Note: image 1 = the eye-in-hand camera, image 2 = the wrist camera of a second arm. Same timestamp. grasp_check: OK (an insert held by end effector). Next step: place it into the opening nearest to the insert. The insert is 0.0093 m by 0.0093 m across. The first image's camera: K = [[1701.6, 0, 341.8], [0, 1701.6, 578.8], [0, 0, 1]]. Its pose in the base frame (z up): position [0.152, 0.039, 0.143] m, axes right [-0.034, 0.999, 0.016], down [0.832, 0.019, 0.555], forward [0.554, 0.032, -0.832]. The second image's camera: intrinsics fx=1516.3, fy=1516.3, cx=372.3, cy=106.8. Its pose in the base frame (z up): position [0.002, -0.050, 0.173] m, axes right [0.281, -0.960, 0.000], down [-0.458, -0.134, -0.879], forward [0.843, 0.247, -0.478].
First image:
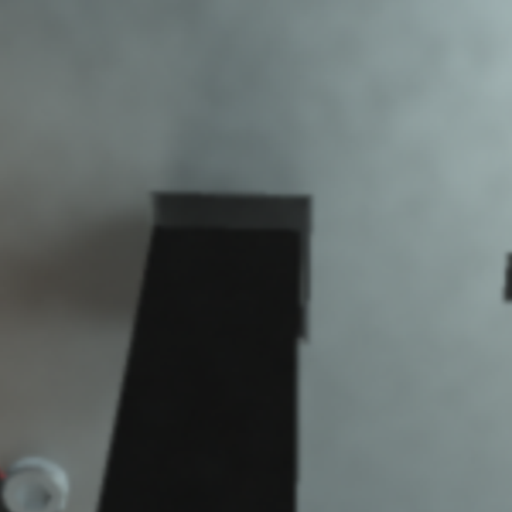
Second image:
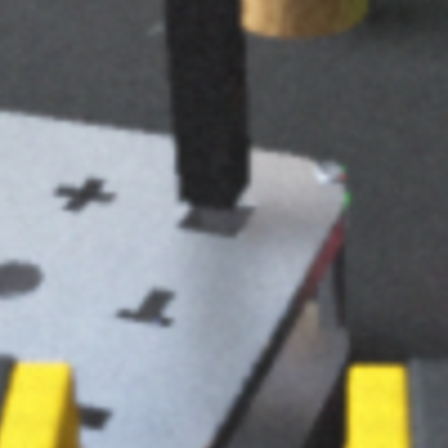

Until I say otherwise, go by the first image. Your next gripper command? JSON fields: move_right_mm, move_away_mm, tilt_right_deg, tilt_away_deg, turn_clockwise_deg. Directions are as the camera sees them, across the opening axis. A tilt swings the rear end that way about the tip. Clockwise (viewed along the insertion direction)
{"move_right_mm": 0.0, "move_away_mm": 0.2, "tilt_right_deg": 0, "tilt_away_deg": 0, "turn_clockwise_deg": 0}
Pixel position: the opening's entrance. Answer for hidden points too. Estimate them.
(229, 269)
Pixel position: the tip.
(227, 295)
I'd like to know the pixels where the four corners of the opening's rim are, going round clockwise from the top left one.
(151, 195), (307, 199), (303, 340), (156, 336)
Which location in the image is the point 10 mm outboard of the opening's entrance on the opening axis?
(223, 334)
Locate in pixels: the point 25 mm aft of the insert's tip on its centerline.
(208, 494)
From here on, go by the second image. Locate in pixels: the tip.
(215, 193)
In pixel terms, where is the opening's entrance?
(217, 216)
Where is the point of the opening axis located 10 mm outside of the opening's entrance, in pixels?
(214, 164)
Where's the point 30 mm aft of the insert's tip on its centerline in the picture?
(205, 27)
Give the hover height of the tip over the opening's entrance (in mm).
4.6 mm
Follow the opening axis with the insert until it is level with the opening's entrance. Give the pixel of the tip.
(216, 216)
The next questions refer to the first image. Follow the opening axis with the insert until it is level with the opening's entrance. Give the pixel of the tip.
(229, 267)
